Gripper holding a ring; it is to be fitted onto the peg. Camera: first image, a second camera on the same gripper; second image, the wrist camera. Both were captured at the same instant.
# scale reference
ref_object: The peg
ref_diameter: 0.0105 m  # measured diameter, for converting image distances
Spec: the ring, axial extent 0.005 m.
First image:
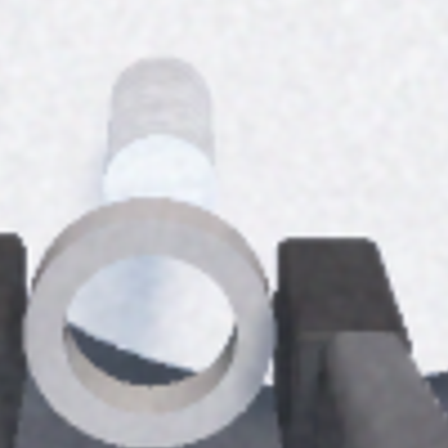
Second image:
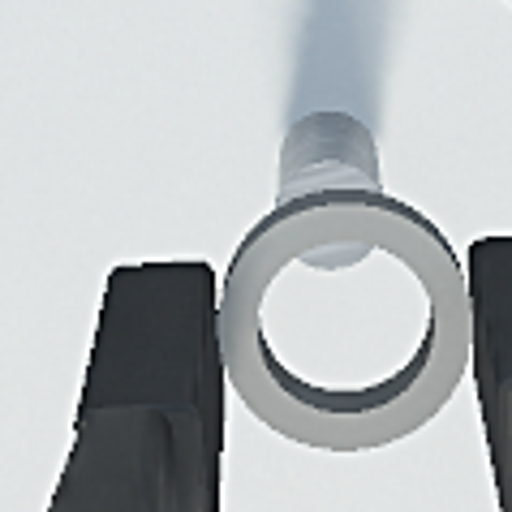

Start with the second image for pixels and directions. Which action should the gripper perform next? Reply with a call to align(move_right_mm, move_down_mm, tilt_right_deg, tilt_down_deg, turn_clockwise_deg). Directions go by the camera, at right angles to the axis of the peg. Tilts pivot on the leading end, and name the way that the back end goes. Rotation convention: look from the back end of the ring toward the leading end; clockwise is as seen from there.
align(-0.8, -0.4, 0, 0, 0)

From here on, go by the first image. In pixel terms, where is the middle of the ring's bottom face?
(150, 309)

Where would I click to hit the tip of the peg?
(160, 189)

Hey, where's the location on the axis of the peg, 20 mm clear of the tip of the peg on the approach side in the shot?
(160, 271)

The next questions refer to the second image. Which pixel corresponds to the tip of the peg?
(330, 216)

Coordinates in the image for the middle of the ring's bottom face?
(344, 308)

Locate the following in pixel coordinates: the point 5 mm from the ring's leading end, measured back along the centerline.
(345, 326)

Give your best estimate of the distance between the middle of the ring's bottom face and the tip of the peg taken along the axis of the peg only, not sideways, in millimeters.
29.2 mm

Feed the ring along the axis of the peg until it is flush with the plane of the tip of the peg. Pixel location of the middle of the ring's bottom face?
(339, 220)

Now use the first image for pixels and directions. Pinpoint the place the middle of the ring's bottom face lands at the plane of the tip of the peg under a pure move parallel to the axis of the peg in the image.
(152, 185)
